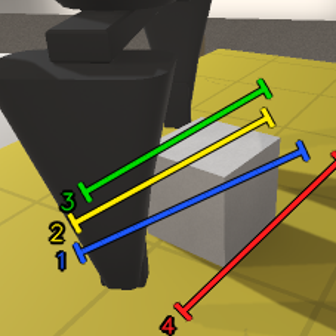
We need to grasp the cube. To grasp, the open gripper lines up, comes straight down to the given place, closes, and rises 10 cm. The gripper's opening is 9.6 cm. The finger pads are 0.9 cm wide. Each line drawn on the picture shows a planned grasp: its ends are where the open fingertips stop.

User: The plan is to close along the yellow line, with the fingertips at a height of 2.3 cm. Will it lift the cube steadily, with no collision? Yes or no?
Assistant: Yes
